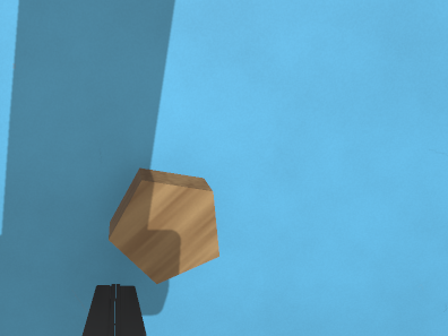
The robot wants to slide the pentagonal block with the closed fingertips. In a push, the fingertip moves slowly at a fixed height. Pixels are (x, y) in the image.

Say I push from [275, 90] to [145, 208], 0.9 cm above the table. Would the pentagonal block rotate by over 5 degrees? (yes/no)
yes
